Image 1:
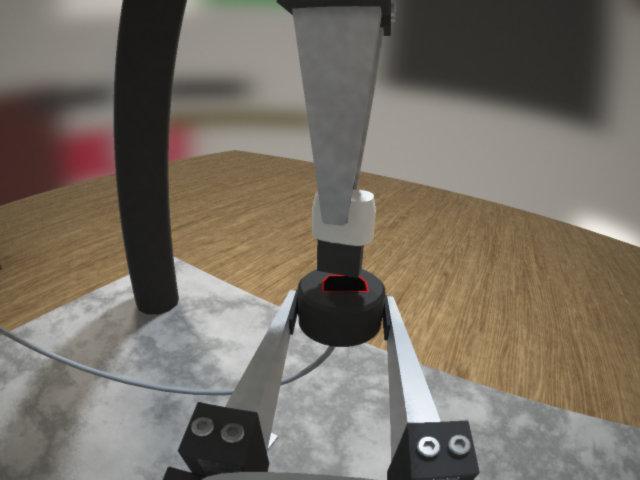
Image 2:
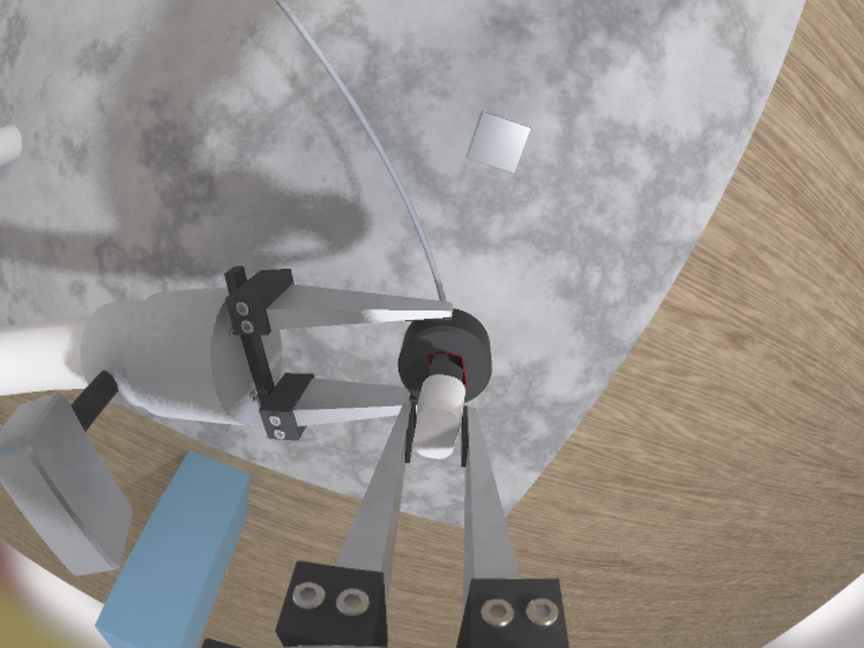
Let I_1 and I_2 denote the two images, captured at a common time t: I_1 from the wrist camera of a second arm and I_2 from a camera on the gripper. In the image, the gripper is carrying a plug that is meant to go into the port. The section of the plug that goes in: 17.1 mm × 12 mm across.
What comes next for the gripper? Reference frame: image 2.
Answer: Swing the plug's rear end 3.2° to the right, pivoting on its leading end. Turn it 17.6° anticlockwise, as seen from its rear end. Shift the plug 0.8 mm to the right and 1.8 mm further from the camera. Then guide it straight in.
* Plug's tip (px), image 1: [340, 267]
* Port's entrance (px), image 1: [344, 283]
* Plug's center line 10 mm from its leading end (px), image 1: [342, 246]
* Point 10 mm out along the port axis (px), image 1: [345, 262]
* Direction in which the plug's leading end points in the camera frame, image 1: [-0.02, 0.89, 0.45]
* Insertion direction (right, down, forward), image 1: [-0.02, 0.92, 0.40]
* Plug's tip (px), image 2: [445, 379]
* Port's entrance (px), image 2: [447, 372]
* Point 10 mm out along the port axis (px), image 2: [446, 386]
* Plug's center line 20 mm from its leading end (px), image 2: [439, 411]
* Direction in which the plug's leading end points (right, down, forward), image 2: [0.12, -0.44, 0.89]
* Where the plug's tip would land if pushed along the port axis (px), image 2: [446, 368]
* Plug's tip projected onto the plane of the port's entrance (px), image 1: [340, 283]

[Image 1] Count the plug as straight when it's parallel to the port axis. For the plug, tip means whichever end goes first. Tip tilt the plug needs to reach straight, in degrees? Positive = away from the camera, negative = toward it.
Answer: -3.3°

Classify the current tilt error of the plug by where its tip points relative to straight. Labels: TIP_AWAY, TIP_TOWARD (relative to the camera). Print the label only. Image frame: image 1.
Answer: TIP_AWAY
